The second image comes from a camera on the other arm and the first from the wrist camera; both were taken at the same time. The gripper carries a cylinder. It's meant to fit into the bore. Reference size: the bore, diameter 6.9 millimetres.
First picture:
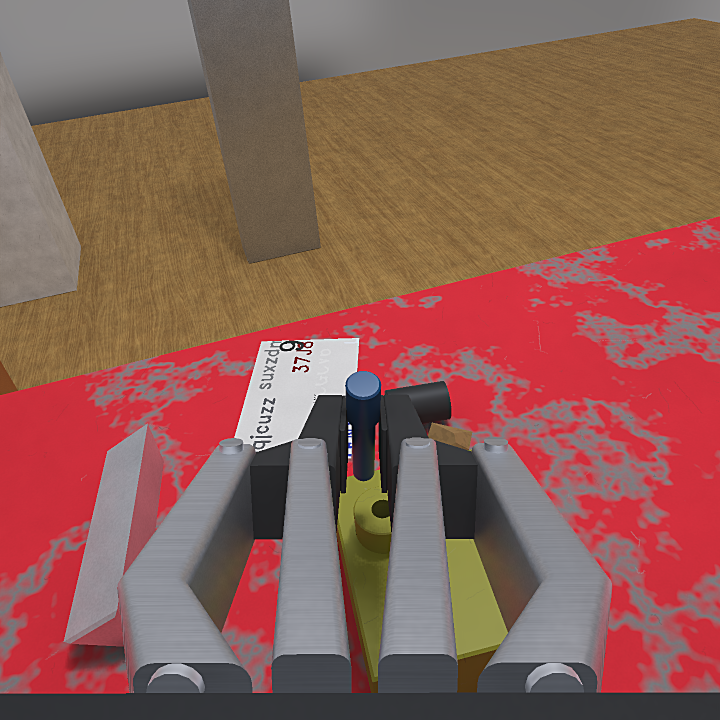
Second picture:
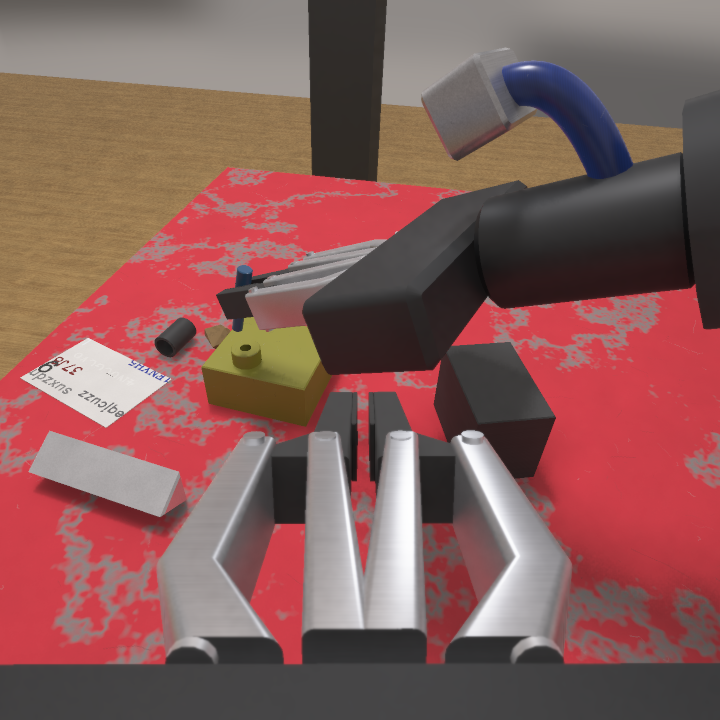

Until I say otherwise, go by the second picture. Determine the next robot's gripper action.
Swing the cylinder's rear end 11° to the left and 5° further from the camera, pivoting on its leading end. Move the cylinder 3.5 mm to the right and 3.1 mm further from the camera. Then push it straight in.

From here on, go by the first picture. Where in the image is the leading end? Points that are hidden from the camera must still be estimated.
(363, 472)

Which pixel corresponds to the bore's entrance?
(382, 508)

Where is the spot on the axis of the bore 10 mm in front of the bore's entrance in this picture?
(380, 488)

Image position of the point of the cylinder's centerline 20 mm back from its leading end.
(363, 436)

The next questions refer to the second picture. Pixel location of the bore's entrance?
(245, 347)

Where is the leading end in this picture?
(237, 329)

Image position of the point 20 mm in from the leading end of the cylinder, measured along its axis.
(240, 302)

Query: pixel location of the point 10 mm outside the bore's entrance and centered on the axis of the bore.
(243, 334)

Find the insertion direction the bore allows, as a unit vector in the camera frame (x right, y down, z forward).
[-0.04, 0.77, 0.63]

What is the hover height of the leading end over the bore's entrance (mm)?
16.7 mm

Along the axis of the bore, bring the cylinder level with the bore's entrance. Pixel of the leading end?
(240, 351)

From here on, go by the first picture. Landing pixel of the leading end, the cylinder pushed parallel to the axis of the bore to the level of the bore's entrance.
(367, 508)

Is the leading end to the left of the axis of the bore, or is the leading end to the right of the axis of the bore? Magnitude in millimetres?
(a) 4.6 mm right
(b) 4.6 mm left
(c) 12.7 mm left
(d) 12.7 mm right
b
